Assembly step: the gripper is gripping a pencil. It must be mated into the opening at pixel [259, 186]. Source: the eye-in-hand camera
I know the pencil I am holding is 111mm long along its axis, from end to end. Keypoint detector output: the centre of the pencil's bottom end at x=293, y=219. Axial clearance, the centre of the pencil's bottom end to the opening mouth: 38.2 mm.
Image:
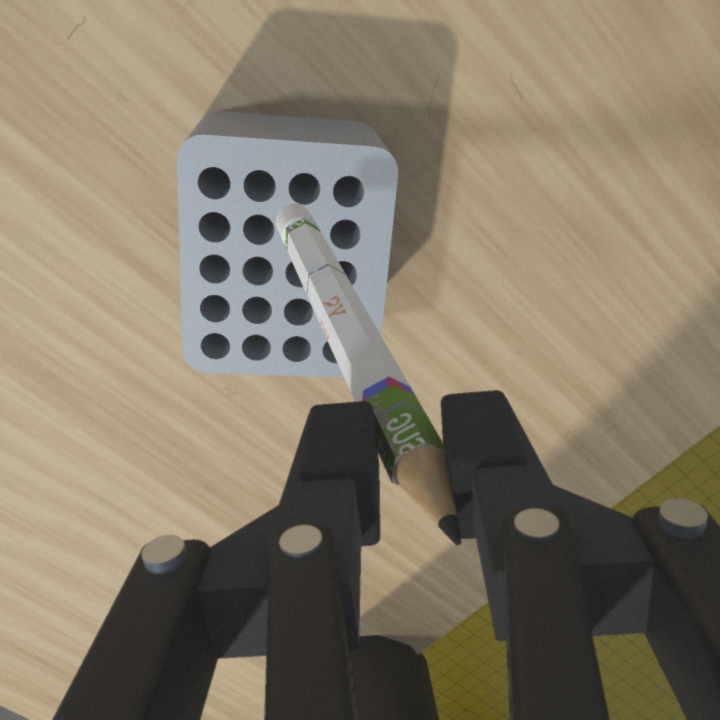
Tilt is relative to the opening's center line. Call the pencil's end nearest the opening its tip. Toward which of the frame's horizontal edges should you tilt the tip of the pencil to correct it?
Toward the bottom edge
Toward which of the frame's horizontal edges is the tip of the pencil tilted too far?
Toward the top edge
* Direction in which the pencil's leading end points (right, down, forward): [-0.26, -0.52, 0.81]
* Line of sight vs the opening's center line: 12.9°
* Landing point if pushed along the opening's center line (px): x=292, y=185
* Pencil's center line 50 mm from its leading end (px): x=340, y=312
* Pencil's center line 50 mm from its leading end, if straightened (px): x=294, y=290
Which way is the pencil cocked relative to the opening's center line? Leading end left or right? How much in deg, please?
Left, 10.0°
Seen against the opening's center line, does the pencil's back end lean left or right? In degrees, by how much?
Right, 10.0°
